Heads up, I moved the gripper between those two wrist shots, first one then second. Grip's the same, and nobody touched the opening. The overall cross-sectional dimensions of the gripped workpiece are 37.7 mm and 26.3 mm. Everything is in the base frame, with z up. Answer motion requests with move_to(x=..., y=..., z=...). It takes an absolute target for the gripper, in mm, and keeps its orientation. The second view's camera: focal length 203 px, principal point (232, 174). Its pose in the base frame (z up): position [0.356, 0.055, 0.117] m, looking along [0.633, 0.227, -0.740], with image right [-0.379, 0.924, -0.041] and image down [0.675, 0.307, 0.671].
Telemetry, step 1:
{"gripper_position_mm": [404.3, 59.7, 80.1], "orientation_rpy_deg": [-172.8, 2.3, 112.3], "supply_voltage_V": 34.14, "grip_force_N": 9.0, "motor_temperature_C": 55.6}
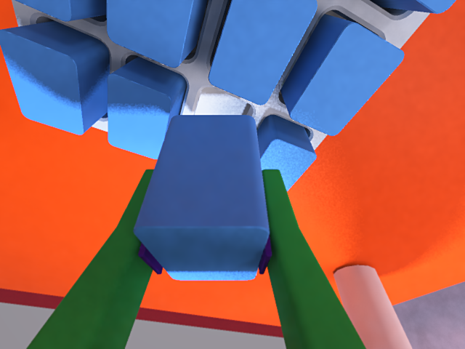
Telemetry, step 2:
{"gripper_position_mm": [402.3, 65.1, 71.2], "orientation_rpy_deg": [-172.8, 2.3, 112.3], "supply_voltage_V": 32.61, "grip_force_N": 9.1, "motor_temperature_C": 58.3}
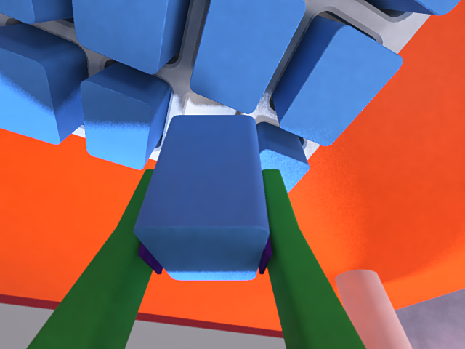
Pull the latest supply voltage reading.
32.61 V
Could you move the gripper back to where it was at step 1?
move_to(x=404.3, y=59.7, z=80.1)
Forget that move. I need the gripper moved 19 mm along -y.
move_to(x=402.3, y=46.1, z=71.2)
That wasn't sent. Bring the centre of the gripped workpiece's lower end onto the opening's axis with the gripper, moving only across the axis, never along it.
move_to(x=419.3, y=60.6, z=71.2)
